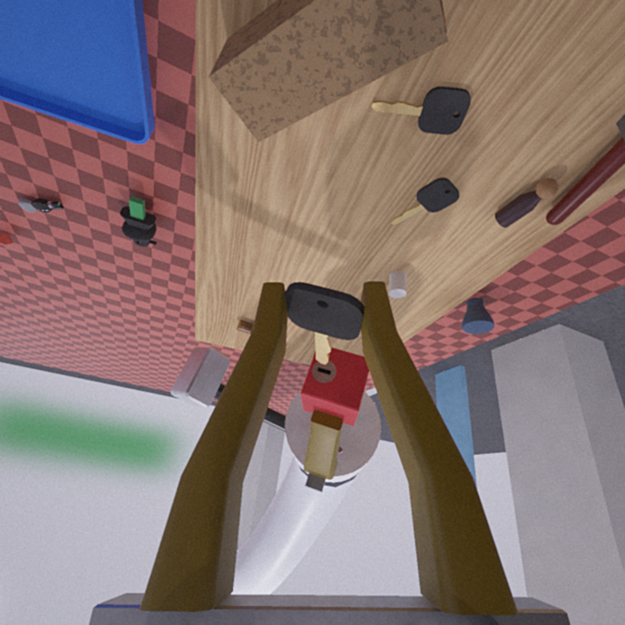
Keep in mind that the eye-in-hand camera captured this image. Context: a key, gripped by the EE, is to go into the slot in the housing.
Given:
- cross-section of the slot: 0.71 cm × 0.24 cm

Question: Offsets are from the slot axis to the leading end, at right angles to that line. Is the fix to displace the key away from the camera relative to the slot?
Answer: Yes
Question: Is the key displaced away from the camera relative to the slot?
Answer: No
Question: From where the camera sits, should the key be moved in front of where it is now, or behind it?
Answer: behind
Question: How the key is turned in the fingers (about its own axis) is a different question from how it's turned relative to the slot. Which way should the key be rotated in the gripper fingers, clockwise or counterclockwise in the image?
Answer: Counterclockwise
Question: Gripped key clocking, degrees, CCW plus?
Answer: -17.7°
